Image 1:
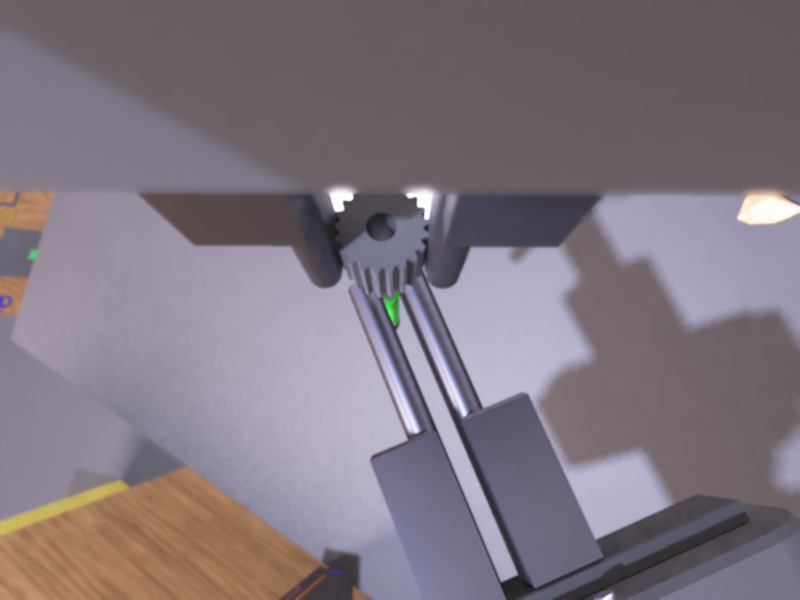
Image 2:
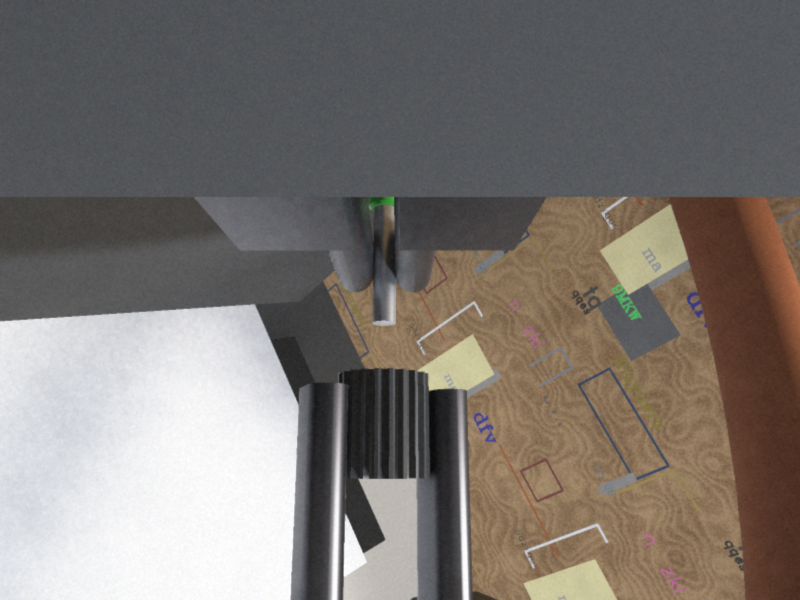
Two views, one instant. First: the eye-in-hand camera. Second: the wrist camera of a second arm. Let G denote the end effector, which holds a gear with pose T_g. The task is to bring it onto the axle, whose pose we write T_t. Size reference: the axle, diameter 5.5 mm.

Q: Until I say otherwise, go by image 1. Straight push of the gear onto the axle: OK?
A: Yes. It's lined up and straight, so guide it straight on.
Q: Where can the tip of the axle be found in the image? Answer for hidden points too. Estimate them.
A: (384, 270)
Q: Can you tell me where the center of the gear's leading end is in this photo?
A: (383, 257)
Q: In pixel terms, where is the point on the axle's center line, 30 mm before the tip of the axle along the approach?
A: (381, 233)
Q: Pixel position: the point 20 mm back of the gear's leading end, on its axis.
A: (381, 230)
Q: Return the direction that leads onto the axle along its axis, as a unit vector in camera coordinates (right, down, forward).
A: [0.00, 0.22, 0.98]
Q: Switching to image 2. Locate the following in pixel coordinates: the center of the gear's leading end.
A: (383, 374)
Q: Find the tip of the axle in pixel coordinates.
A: (384, 323)
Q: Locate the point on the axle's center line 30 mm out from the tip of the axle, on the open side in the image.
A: (383, 456)
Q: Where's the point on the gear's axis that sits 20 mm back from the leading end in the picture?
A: (383, 465)
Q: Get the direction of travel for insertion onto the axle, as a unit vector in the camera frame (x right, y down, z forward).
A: [0.00, -0.97, 0.26]
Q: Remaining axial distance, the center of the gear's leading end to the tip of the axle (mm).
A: 11.9 mm
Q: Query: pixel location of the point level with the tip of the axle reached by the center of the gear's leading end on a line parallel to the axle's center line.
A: (384, 323)
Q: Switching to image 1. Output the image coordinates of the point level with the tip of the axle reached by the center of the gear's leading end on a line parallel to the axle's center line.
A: (384, 270)
